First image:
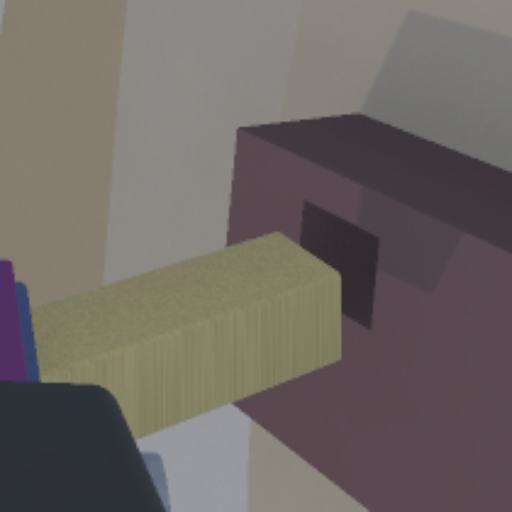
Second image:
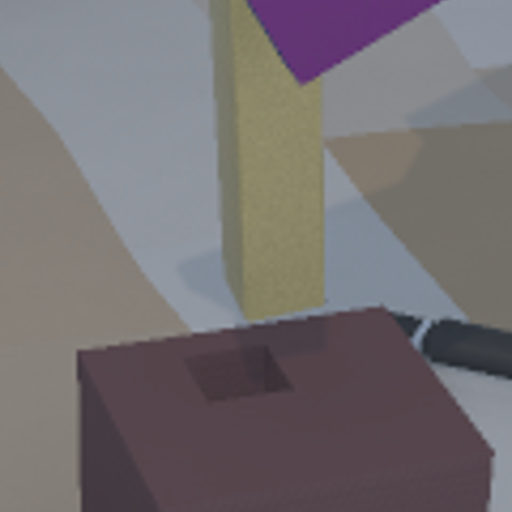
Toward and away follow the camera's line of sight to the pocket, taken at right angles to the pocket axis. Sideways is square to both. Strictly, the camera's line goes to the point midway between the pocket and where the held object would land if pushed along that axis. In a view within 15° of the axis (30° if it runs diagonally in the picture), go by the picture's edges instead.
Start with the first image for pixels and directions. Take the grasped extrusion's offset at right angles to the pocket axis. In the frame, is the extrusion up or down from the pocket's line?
It's down from the line in the frame.

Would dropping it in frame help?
No

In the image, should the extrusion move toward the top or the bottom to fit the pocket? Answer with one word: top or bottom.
top

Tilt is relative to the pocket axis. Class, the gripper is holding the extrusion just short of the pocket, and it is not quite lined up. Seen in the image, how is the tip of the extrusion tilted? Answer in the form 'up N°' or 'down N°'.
up 3°

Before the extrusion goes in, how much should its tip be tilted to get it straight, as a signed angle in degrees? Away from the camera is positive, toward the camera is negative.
+10°

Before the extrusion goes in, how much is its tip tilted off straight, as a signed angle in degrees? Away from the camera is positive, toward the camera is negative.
-10°

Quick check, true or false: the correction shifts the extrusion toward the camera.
False

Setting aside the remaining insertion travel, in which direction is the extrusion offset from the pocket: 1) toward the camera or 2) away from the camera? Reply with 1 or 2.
1
